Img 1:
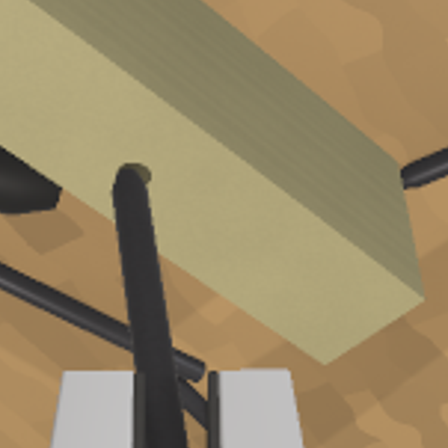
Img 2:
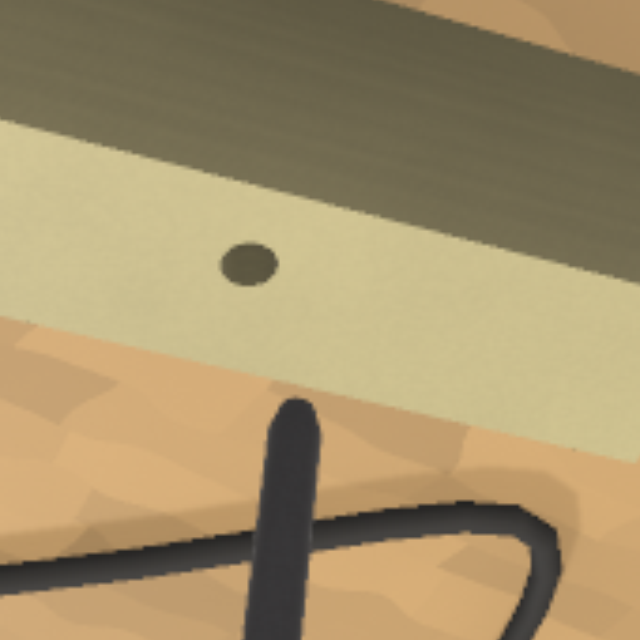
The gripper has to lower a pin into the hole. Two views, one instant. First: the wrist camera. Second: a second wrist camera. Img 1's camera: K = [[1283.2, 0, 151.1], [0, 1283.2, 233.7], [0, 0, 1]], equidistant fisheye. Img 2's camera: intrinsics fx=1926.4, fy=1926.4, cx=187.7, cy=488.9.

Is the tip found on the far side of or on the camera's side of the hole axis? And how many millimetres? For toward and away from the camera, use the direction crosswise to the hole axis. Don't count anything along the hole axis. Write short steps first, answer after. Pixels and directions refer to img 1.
Img 1: tip at [127, 176], hole at [133, 176]
Img 2: tip at [297, 410], hole at [249, 264]
Let g be the gap along the axis, d the offset away from img 1's camera, and s the offset to the right in img 1
s ≈ -0.8 mm
In img 1 it looks 0.1 mm out along the axis: 0.65 g + 0.76 d = 0.1
In img 2 it looks 12.8 mm out along the axis: 0.67 g - 0.7 d + 0.24 s = 12.8
Solving: g = 10.3 mm, d = -8.7 mm
Final answer: 8.7 mm to the camera's side
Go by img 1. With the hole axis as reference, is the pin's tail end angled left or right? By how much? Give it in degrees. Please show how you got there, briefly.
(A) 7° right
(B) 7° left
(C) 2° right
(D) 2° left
Tip at [127, 176]
30 mm back along its center line: [153, 354]
If it were straight, that would be at [121, 348]
The difference has a component of 32.3 px right
At about 8.74 px/mm, that's 32.3 / 8.74 = 3.7 mm
Its tail end leans asin(3.7 / 30) = 7° that way, so its tip points left
Final answer: A
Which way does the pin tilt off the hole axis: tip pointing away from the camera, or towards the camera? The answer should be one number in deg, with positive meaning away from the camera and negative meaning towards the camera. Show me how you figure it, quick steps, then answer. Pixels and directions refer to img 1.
If it were straight, the pin would be seen about 41° from end-on
It's seen about 43° from end-on
Its tail end leans 43 - 41 = 2° away from the camera, so its tip points towards the camera
Final answer: -2
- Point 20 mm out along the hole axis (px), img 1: [130, 276]
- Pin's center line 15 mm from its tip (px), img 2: [282, 542]
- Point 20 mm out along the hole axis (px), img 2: [257, 430]
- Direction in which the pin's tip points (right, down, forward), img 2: [0.12, -0.75, 0.65]
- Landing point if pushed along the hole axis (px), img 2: [291, 328]
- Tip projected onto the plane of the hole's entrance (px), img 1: [129, 127]
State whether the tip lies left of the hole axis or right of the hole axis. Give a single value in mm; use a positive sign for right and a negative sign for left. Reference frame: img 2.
+3.5
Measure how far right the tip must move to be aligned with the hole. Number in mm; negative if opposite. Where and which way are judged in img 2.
-3.5
